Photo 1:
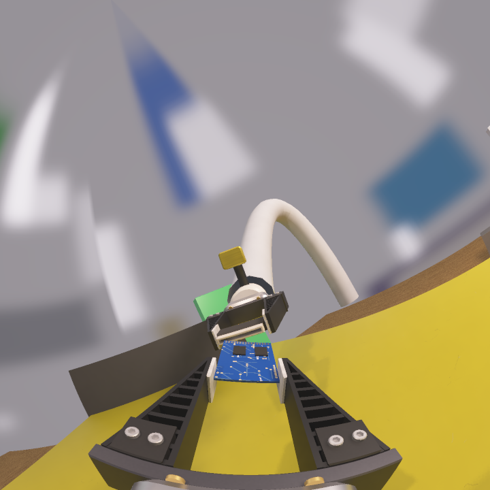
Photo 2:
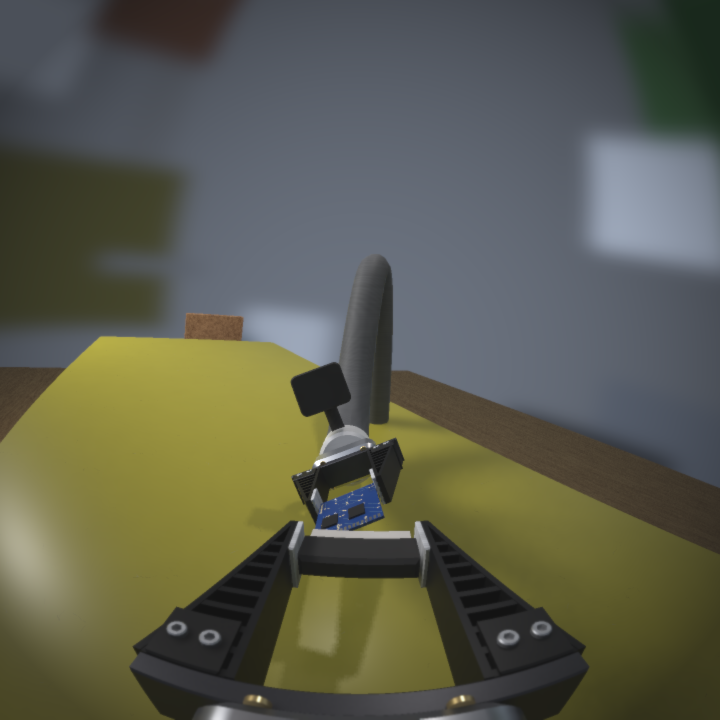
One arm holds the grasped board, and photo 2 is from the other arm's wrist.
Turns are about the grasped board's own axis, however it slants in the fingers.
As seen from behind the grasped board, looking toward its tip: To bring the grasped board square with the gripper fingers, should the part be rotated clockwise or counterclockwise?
counterclockwise
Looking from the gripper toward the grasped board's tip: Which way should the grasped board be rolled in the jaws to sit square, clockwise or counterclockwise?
counterclockwise
